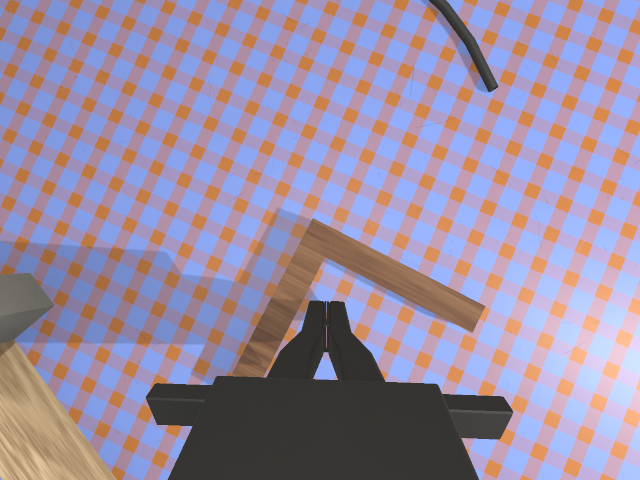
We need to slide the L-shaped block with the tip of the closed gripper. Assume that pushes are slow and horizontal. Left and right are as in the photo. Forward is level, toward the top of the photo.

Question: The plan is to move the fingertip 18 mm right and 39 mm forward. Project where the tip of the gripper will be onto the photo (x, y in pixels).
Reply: (358, 241)

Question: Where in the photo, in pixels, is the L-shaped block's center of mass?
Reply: (334, 296)

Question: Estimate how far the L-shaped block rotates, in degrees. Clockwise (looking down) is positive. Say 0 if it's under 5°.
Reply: 0

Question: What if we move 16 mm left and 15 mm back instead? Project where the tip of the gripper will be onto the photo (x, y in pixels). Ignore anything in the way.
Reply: (298, 342)
